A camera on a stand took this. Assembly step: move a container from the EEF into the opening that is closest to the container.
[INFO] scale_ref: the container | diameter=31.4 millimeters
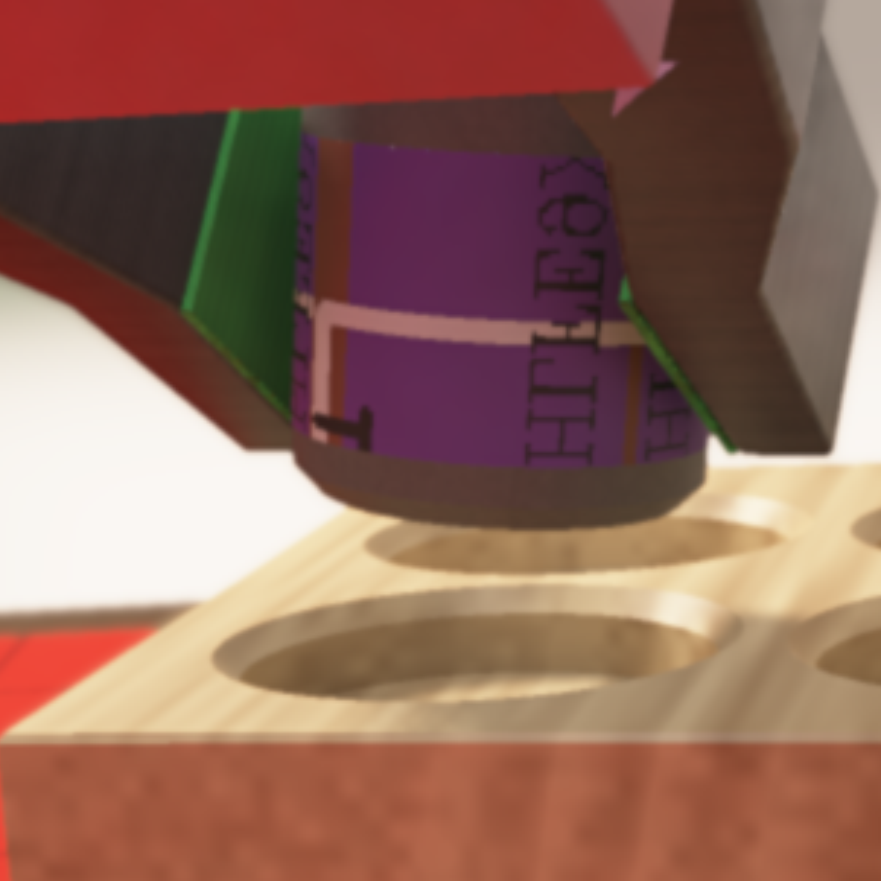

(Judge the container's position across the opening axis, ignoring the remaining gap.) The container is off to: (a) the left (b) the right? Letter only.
b
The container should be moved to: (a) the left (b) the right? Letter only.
a
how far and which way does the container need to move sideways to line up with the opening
2.2 mm left
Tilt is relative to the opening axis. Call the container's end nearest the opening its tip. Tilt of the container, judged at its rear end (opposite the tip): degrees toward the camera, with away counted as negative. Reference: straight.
2°
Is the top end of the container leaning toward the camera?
Yes
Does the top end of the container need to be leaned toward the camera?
No
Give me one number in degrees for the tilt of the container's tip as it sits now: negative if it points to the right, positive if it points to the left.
+6°
